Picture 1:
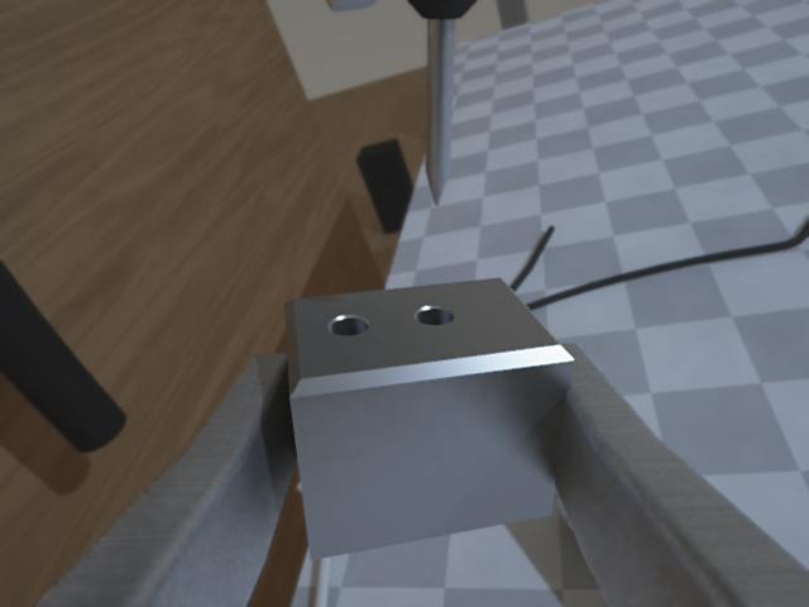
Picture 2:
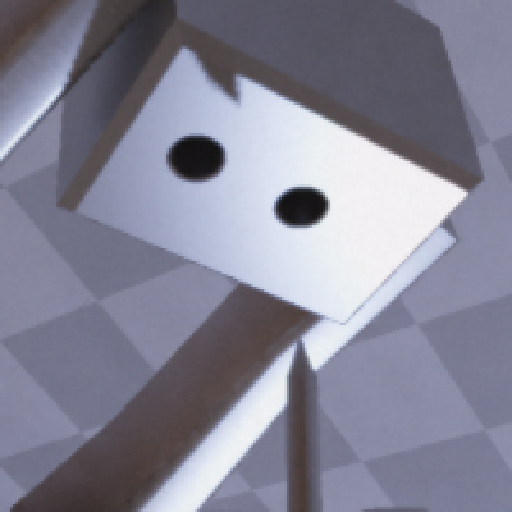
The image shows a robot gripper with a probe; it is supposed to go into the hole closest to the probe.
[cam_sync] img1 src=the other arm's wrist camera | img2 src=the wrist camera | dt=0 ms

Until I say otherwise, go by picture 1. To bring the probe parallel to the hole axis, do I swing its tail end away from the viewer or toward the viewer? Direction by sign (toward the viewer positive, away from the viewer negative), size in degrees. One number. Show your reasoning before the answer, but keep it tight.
If it were straight, the probe would be seen about 73° from end-on
It's seen about 67° from end-on
Its tail end leans 73 - 67 = 6° toward the viewer, so its tip points away from the viewer
So: -6
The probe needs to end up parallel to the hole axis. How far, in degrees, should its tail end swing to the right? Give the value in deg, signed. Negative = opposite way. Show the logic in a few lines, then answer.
Tip at x=436, y=205
20 mm back along its center line: x=440, y=59
If it were straight, that would be at x=438, y=57
The difference has a component of 1.7 px to the right
At about 7.73 px/mm, that's 1.7 / 7.73 = 0.2 mm
Its tail end leans asin(0.2 / 20) = 1° that way, so its tip points to the left
So: -1
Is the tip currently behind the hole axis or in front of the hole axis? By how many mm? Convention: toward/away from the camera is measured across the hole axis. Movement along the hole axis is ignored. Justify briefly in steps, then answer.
Picture 1: tip at x=436, y=205, hole at x=434, y=315
Picture 2: tip at x=300, y=341, hole at x=301, y=207
Let g be the gap along the axis, d the offset away from picture 1's camera, and s the offset to the right in picture 1
s ≈ 0.1 mm
In picture 1 it looks 16.2 mm out along the axis: 0.88 g + 0.48 d = 16.2
In picture 2 it looks -2.1 mm across the axis (right is positive): 0.83 d + 0.56 s = -2.1
Solving: g = 19.8 mm, d = -2.6 mm
So: in front, 2.6 mm
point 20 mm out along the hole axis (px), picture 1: x=436, y=199
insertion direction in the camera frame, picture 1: [0.01, 0.89, 0.46]
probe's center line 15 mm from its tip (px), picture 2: x=303, y=456
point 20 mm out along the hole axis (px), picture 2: x=318, y=329
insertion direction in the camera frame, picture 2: [-0.08, -0.77, 0.63]
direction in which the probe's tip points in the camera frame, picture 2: [-0.01, -0.82, 0.57]
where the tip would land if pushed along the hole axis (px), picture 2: x=285, y=220
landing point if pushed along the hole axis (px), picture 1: x=435, y=322
